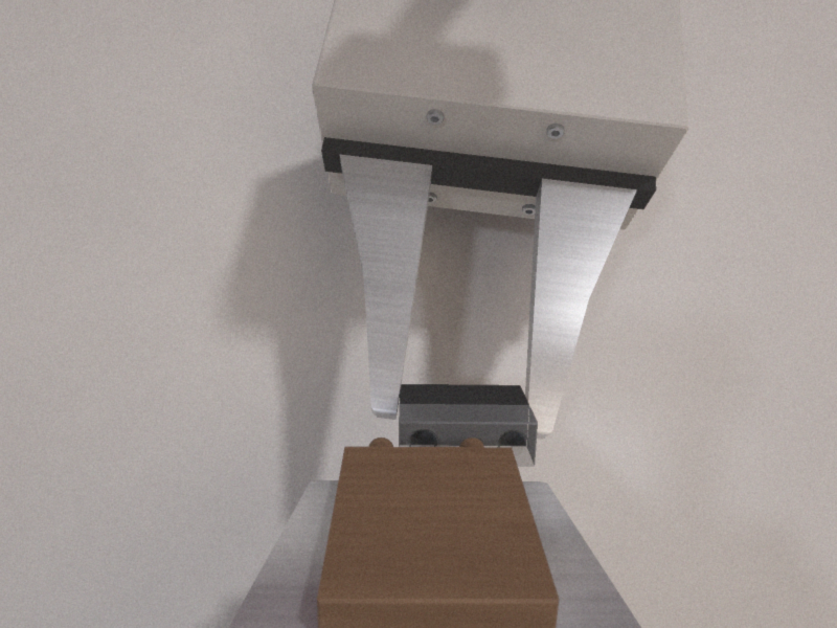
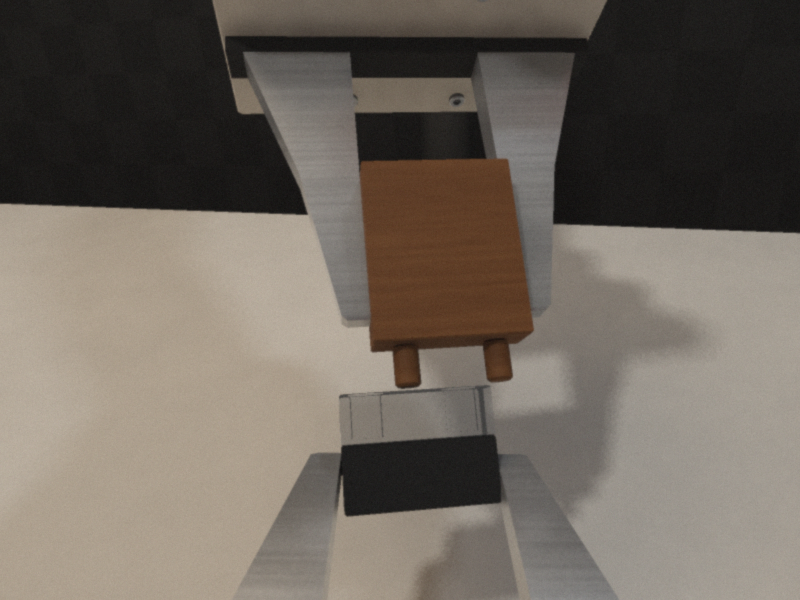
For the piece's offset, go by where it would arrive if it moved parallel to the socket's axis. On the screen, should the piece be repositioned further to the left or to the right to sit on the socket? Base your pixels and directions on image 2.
It should be repositioned further to the left.
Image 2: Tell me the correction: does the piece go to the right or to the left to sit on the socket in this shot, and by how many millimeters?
To the left, 9 millimeters
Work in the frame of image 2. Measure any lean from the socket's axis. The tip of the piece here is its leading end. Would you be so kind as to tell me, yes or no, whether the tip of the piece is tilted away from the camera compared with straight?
No
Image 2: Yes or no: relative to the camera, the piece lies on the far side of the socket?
Yes
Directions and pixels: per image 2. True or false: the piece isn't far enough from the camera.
False
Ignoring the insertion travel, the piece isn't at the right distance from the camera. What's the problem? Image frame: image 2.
It's too far from the camera.
